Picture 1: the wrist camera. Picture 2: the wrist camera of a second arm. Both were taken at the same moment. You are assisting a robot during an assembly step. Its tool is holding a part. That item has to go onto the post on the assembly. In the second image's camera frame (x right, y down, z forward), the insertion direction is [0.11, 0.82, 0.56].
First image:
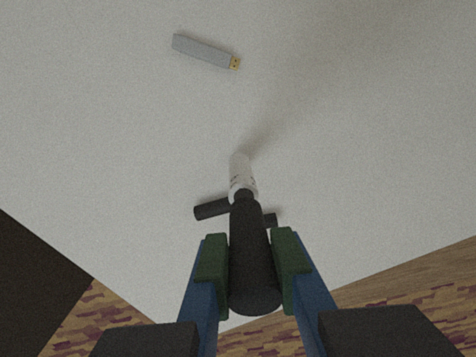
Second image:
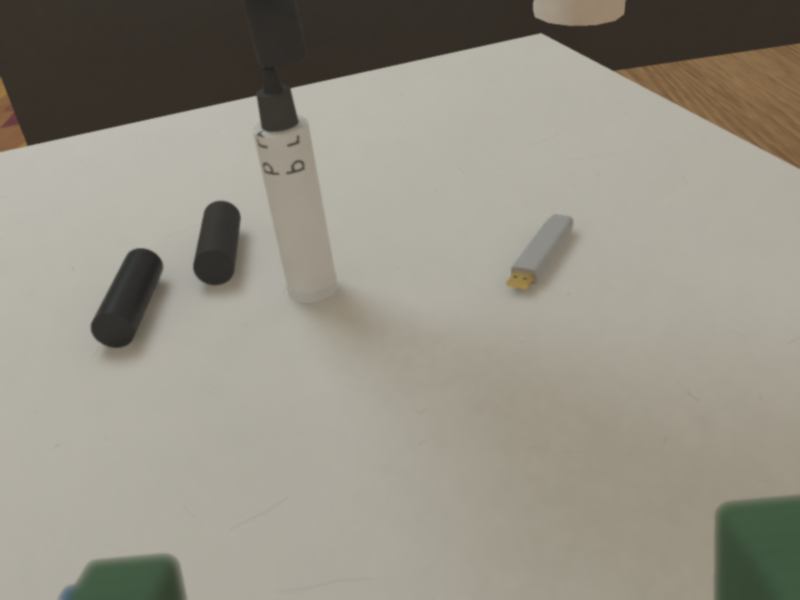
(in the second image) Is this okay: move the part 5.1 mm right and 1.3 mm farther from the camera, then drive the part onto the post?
No. That move goes the wrong way. Swing the part's rear end 3° right, pivoting on its leading end. Shift the part 5.1 mm left and 1.3 mm farther from the camera. Then slide it straight on.
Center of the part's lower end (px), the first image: (245, 210)
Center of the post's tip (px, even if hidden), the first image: (246, 216)
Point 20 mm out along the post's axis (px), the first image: (250, 244)
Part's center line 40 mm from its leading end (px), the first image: (254, 293)
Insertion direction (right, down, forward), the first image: [-0.04, -0.41, 0.91]
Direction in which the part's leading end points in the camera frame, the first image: [-0.03, -0.47, 0.88]
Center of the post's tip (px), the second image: (268, 68)
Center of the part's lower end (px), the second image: (283, 58)
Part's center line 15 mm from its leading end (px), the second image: (271, 11)
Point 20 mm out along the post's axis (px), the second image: (255, 4)
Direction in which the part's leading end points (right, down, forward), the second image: [0.17, 0.83, 0.54]
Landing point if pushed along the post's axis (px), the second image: (284, 66)
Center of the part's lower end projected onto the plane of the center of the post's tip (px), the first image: (245, 207)
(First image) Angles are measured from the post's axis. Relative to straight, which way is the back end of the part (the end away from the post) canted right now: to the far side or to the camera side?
Far side
